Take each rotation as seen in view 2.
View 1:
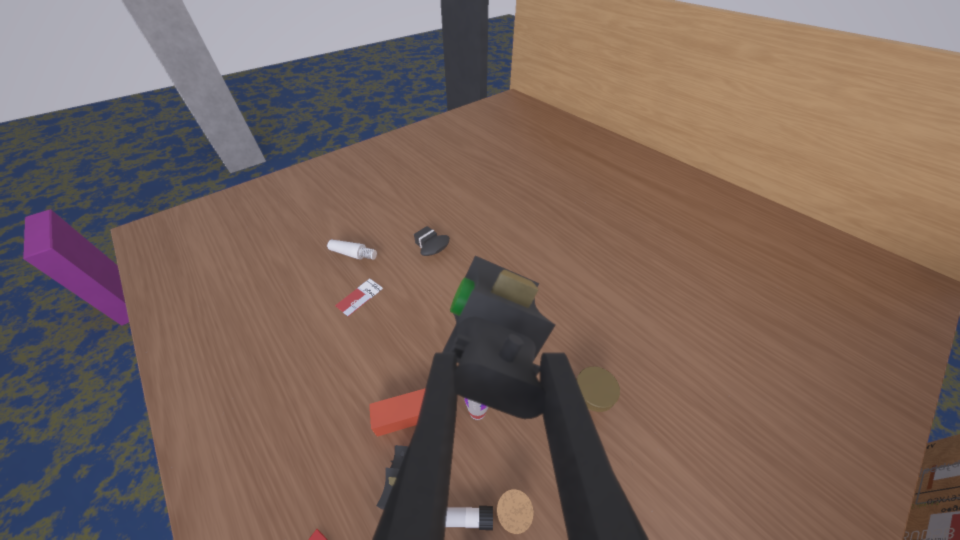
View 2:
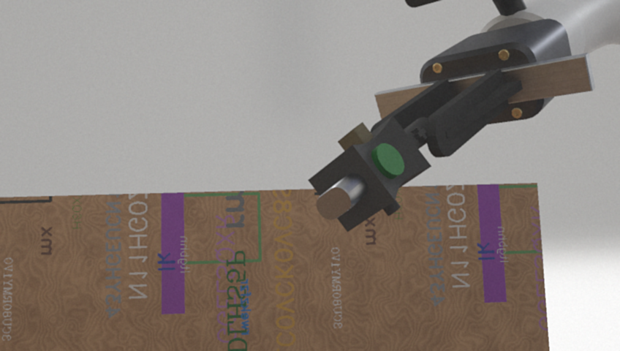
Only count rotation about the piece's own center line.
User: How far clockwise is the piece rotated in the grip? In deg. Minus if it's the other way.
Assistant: -25
